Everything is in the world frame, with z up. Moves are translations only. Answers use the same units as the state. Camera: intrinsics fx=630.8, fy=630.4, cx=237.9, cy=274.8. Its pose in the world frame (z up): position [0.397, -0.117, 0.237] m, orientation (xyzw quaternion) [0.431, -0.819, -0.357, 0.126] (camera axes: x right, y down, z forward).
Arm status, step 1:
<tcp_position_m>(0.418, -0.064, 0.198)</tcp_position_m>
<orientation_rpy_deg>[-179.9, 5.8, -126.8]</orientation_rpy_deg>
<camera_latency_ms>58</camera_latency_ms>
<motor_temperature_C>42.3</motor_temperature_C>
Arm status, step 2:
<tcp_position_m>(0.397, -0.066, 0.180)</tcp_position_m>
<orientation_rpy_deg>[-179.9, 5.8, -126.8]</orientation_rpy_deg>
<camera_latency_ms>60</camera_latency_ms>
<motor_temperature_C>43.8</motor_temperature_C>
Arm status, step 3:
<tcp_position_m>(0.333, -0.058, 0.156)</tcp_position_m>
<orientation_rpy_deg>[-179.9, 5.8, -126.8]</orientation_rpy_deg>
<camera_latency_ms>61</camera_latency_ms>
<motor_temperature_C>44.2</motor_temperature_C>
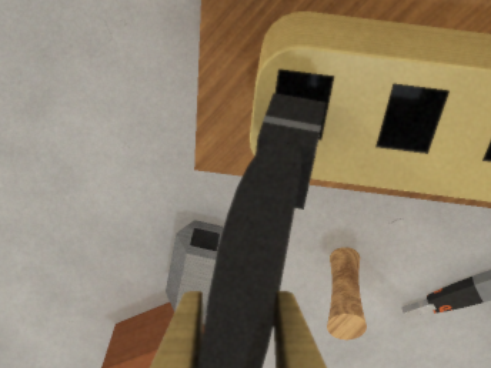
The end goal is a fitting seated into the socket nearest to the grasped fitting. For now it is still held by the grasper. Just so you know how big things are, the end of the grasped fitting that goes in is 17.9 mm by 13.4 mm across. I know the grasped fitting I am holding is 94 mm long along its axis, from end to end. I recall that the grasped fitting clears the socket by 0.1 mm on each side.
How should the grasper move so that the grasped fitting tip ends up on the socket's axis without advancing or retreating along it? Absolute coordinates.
(0.335, -0.061, 0.156)

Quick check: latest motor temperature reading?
44.2 C

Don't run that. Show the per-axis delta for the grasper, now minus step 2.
(-0.064, 0.008, -0.024)

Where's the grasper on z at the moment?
0.156

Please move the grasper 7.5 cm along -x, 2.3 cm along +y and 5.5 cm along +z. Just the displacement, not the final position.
(-0.075, 0.023, 0.055)
